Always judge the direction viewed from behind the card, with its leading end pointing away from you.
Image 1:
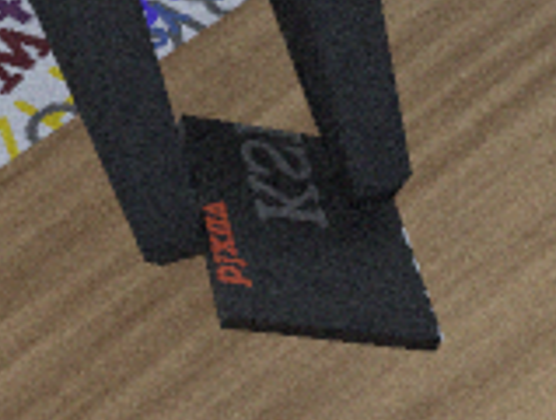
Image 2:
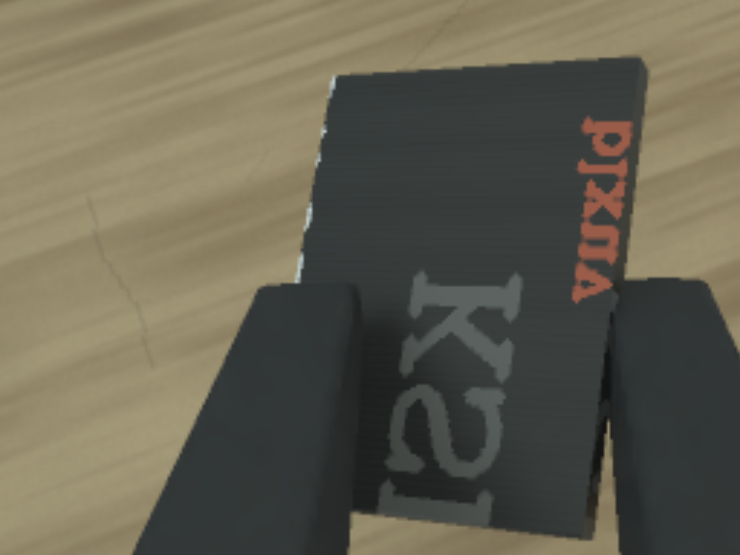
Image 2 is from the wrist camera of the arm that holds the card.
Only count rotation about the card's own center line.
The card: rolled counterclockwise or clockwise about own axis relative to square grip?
counterclockwise
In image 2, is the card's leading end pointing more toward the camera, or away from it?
away
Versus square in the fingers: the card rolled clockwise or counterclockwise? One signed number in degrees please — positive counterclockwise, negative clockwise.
23
